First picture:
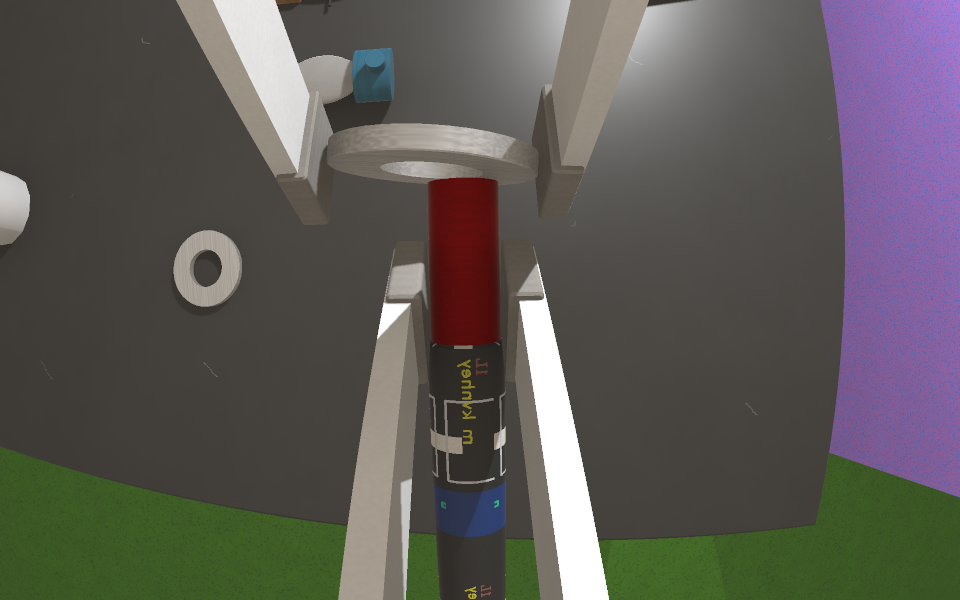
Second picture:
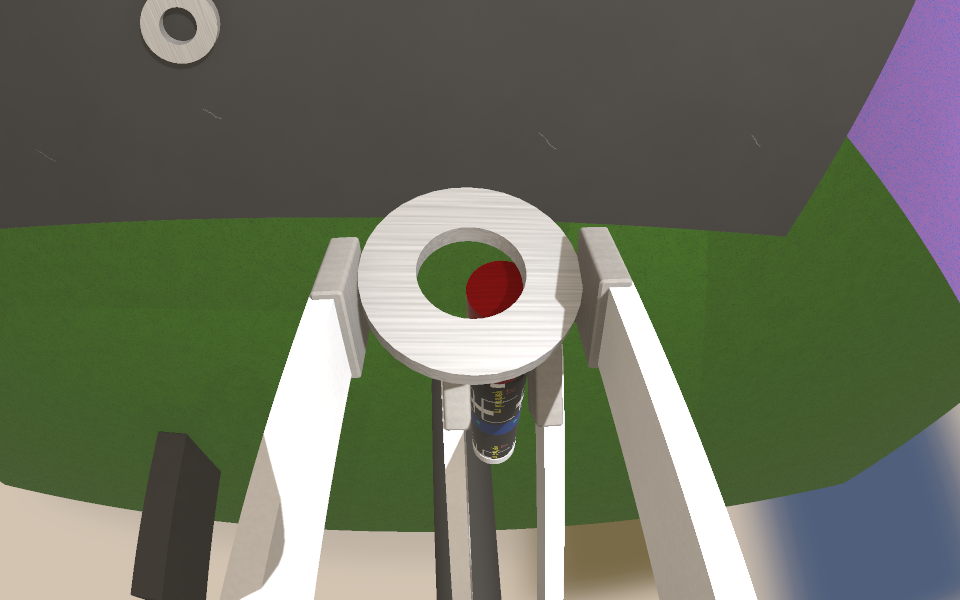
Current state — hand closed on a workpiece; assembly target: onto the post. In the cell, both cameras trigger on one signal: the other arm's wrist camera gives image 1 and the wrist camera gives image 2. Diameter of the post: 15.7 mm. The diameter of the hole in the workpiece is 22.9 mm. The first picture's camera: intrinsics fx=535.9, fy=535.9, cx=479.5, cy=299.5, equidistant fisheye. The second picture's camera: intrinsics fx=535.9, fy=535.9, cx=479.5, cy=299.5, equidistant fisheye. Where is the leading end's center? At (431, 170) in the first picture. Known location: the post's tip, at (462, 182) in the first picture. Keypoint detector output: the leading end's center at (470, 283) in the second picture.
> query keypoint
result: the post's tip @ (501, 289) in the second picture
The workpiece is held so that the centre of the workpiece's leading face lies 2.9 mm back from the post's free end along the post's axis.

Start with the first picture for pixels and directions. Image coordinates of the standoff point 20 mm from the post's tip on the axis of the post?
(461, 96)
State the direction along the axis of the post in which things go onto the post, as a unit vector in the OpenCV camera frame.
[0.02, 1.00, 0.08]
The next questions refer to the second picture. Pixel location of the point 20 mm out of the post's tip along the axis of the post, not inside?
(504, 232)
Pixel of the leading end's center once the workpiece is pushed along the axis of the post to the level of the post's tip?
(470, 290)
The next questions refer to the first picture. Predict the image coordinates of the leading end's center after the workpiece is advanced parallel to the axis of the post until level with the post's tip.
(431, 183)
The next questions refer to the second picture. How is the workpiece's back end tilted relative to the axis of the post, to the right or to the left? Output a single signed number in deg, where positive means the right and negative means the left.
5
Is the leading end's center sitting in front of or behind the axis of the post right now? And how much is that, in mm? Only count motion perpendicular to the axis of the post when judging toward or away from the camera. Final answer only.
in front, 0.2 mm
